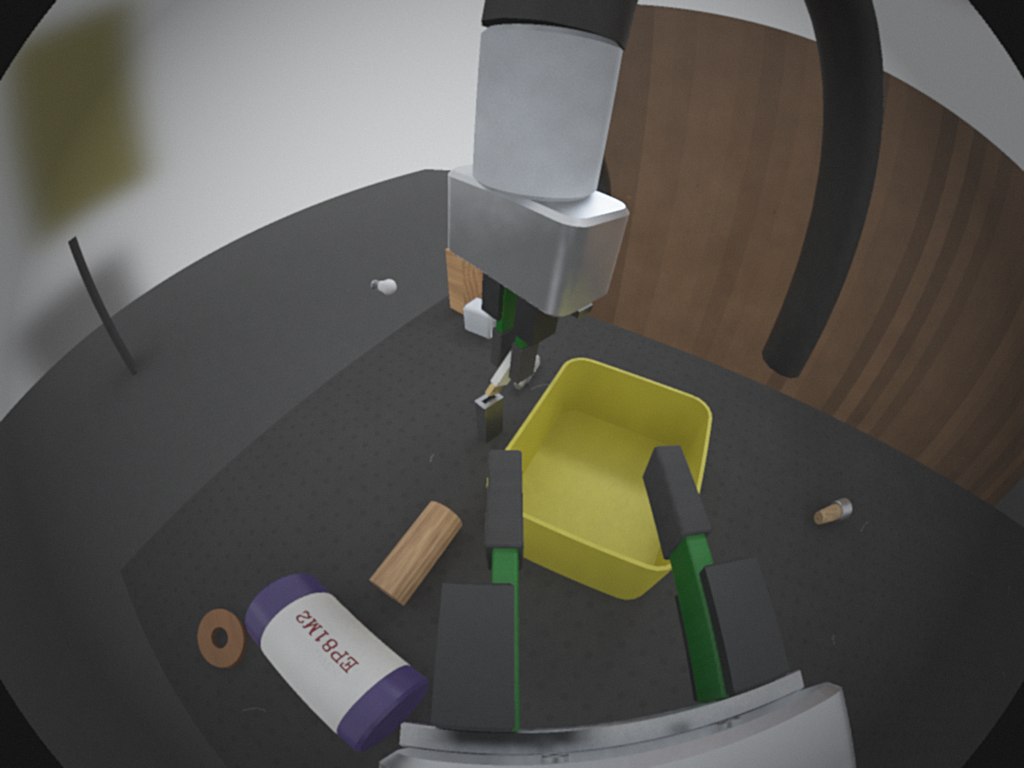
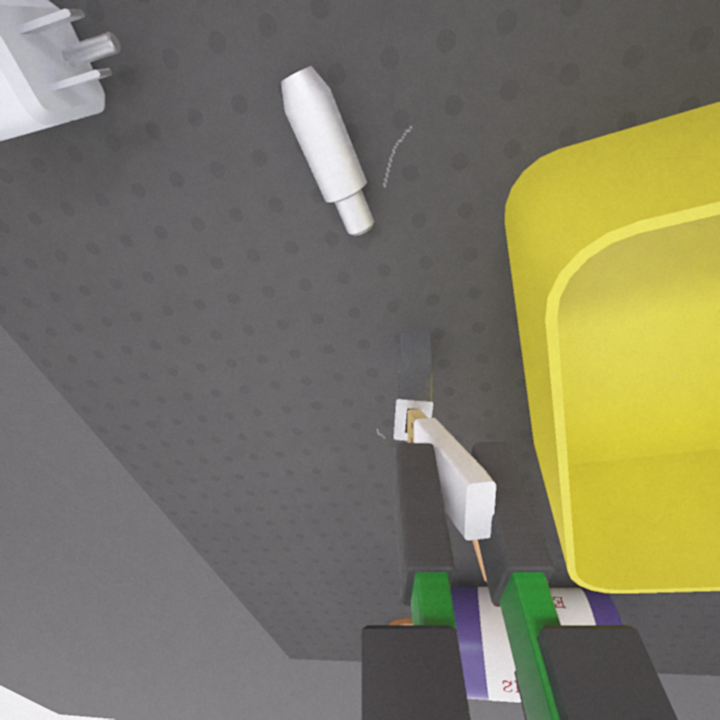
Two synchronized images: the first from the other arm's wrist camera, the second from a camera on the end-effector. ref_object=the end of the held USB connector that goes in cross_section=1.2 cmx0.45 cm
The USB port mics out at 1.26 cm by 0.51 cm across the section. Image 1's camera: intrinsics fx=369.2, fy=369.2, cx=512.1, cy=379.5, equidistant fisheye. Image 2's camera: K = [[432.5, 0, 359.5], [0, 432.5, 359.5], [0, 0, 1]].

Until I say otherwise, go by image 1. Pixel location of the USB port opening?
(489, 399)

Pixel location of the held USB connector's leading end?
(491, 393)

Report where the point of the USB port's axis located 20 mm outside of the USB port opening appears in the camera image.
(488, 380)

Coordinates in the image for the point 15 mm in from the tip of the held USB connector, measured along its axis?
(500, 379)

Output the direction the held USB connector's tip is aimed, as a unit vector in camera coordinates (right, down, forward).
[-0.50, 0.70, 0.51]

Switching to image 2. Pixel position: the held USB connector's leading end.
(413, 426)

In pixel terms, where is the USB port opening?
(412, 421)

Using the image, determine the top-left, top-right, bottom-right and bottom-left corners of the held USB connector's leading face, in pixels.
(407, 409), (420, 408), (419, 442), (407, 443)

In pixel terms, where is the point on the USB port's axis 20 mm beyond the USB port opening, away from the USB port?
(411, 467)

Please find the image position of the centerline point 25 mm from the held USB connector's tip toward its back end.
(438, 458)

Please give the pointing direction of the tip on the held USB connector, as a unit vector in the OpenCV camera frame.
[-0.16, -0.22, 0.96]

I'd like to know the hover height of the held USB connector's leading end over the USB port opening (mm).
4.7 mm

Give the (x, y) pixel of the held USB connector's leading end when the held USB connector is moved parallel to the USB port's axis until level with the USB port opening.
(413, 416)

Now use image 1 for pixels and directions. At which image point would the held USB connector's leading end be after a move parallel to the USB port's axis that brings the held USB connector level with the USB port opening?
(491, 397)

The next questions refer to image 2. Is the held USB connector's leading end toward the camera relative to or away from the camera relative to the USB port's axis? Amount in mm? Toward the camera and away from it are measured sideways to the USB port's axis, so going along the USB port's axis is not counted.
Toward, 2.6 mm

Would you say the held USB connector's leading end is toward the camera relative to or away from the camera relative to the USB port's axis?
Toward

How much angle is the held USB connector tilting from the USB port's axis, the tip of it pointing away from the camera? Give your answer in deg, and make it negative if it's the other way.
25

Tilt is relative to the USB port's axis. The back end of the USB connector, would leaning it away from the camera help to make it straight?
Yes

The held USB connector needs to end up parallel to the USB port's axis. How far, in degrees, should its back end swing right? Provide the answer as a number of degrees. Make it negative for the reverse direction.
-17

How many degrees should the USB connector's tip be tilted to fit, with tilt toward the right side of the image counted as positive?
17°

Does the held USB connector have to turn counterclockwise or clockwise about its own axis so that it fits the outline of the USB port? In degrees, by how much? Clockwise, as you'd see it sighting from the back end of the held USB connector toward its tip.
0°

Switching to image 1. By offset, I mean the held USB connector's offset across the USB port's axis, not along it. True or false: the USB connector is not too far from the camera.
False

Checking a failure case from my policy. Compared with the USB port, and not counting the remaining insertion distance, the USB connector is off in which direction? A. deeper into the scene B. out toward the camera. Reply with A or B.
A
